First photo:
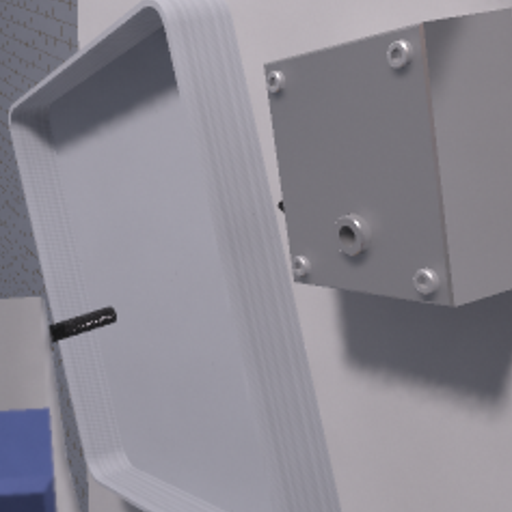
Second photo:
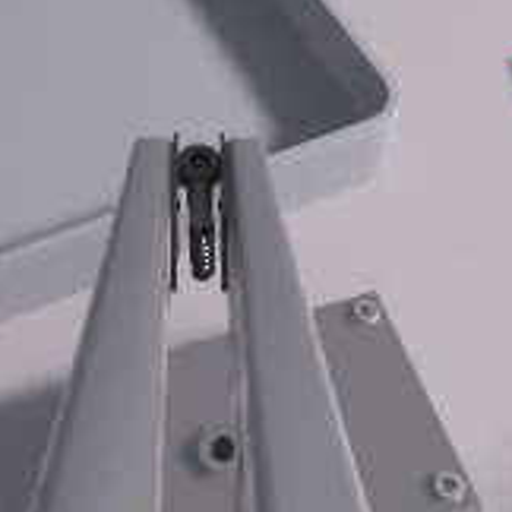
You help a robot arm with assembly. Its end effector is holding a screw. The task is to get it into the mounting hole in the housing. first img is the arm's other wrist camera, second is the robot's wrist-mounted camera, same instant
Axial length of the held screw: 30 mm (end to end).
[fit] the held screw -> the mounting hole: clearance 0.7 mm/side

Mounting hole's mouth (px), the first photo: x=347, y=236
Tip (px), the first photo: x=112, y=314
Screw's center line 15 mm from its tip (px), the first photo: x=52, y=333
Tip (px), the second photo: x=202, y=271
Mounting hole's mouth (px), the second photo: x=222, y=448
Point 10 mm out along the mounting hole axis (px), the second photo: x=223, y=426
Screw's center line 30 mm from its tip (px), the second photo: x=198, y=160
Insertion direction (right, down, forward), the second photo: [0.00, 0.69, 0.72]
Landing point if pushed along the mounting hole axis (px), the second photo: x=202, y=448
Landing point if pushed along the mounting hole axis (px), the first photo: x=345, y=251
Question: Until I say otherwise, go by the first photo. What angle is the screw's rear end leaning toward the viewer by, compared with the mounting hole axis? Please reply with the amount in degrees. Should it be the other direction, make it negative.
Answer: 1.6
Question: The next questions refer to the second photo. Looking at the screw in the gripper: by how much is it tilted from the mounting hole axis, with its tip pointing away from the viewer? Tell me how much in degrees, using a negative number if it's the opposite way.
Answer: 2.7
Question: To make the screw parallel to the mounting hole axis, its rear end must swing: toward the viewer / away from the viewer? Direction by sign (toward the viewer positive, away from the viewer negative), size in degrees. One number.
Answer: -2.7
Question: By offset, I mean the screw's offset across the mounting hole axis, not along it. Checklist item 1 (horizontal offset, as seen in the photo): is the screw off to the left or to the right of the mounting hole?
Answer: Left
